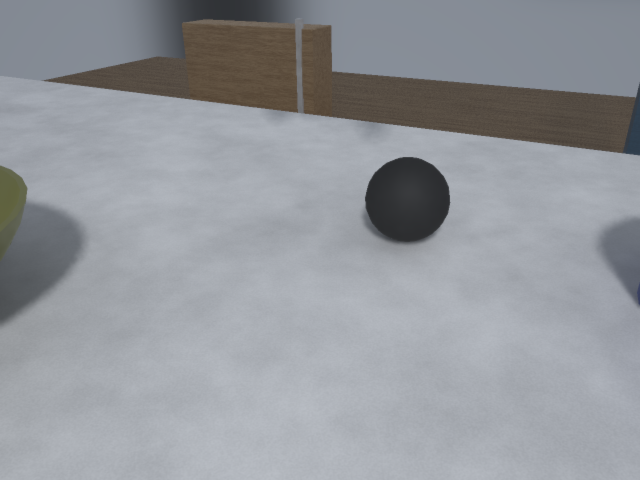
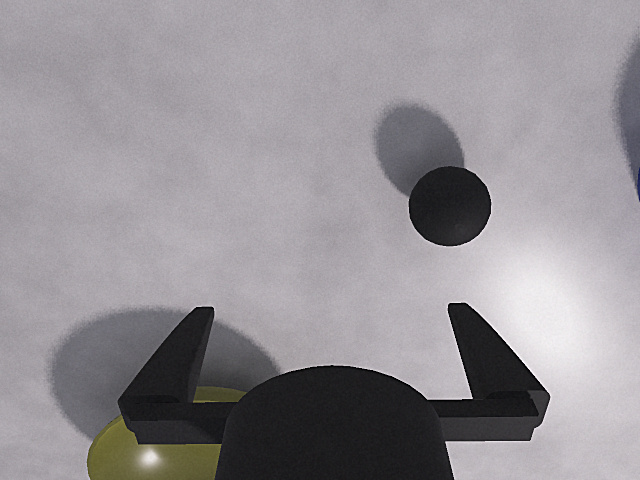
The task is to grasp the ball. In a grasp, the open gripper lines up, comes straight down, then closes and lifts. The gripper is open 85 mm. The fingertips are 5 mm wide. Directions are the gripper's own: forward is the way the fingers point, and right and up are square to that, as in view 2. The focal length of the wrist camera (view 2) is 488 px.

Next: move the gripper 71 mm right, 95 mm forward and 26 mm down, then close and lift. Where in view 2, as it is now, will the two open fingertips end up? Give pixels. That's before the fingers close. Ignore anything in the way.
(379, 233) and (533, 230)

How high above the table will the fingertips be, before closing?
33 mm

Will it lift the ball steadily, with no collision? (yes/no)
no

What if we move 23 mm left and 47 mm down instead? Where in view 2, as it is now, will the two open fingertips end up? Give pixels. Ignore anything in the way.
(174, 398) and (378, 395)

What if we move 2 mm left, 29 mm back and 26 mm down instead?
(201, 425) and (451, 422)

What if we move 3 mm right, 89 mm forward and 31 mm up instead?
(246, 141) and (422, 137)

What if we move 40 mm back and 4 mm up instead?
(186, 391) and (479, 387)

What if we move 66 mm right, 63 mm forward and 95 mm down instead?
(372, 364) and (521, 362)

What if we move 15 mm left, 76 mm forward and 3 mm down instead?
(214, 217) and (383, 213)
